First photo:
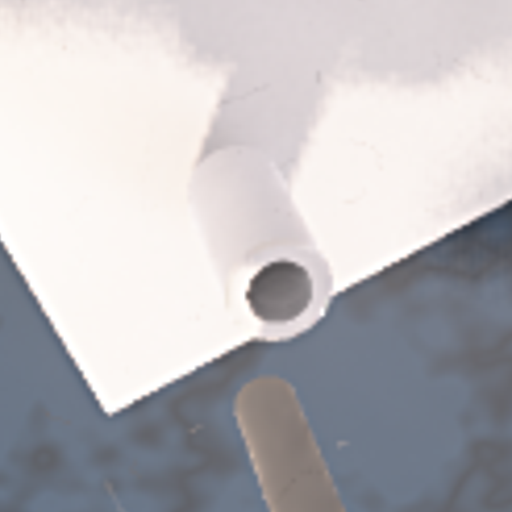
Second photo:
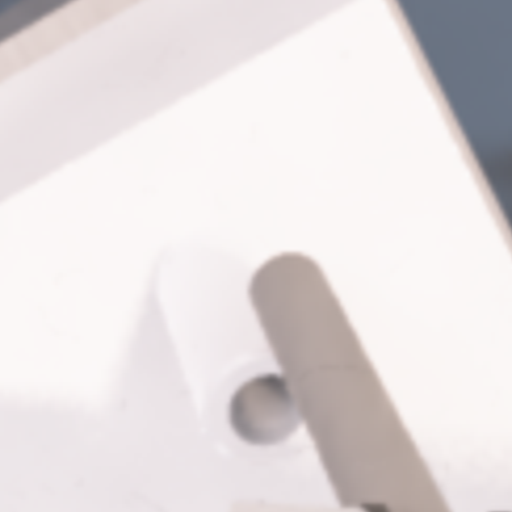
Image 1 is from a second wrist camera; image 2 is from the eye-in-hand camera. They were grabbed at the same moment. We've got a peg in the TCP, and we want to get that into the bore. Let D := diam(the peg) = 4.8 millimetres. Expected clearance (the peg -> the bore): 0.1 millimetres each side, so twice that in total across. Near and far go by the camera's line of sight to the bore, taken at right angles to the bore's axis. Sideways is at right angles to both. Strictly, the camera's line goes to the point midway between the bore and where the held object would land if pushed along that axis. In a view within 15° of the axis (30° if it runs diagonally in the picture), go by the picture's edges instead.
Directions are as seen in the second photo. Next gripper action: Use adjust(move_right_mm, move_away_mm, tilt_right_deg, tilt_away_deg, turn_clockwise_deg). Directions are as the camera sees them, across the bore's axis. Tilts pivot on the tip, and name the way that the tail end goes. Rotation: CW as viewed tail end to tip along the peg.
adjust(-4.1, 7.6, 0, 0, 0)
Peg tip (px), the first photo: (265, 404)
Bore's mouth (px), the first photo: (279, 292)
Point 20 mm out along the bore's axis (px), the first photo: (334, 411)
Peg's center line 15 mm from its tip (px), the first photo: (302, 499)
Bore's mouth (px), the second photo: (267, 410)
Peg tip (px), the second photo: (287, 288)
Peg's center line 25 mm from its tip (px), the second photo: (378, 475)
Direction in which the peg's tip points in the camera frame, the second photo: [-0.03, -0.47, 0.88]
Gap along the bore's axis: 1.1 mm
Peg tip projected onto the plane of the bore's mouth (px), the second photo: (284, 281)
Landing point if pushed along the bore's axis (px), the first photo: (262, 398)
